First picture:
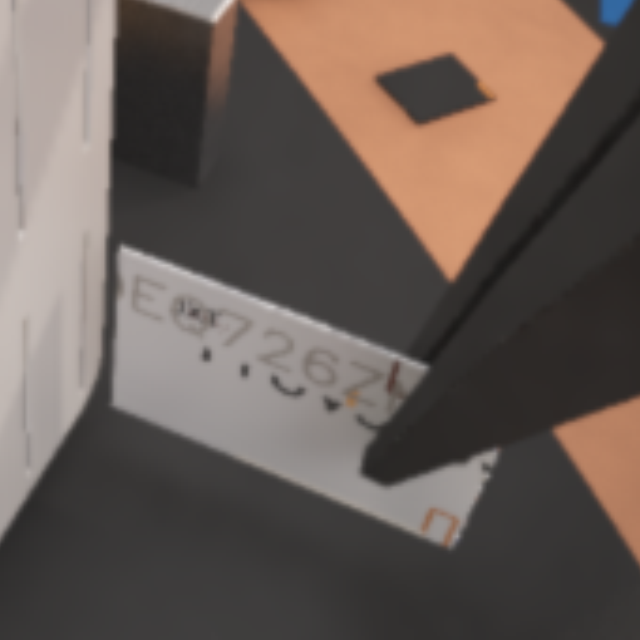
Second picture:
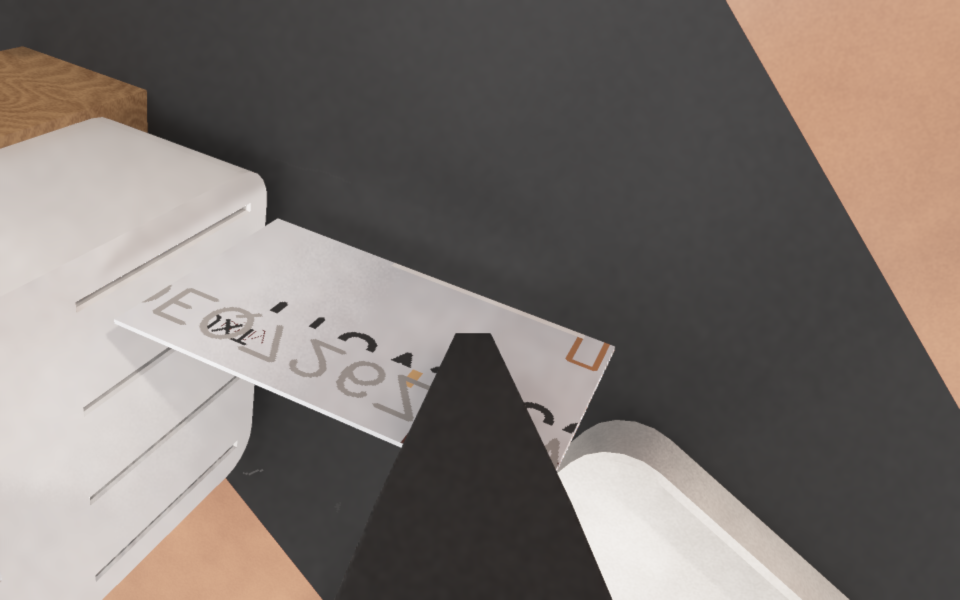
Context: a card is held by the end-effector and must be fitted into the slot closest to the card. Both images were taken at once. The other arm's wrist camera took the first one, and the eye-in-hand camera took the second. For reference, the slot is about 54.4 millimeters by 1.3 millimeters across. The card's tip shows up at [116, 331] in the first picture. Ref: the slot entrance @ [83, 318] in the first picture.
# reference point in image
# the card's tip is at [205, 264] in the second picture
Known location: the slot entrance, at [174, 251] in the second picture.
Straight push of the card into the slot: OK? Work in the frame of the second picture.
Yes. It's lined up and straight, so slide it straight in.
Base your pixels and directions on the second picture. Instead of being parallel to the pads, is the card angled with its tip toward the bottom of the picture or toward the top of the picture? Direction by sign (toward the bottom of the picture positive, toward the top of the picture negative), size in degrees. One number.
-12
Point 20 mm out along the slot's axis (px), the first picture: [165, 351]
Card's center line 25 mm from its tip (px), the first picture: [220, 373]
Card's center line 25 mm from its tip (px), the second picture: [306, 304]
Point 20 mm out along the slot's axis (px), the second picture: [253, 282]
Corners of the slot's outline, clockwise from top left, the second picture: [82, 300], [246, 207], [246, 212], [83, 306]
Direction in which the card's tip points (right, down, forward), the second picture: [-0.91, -0.35, 0.21]
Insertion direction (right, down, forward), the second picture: [-0.91, -0.35, 0.21]
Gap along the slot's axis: 8.1 mm
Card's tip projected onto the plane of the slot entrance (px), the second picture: [173, 251]
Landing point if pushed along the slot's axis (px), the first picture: [83, 318]
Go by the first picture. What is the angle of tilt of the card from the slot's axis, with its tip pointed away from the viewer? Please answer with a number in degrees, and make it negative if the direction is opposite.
0
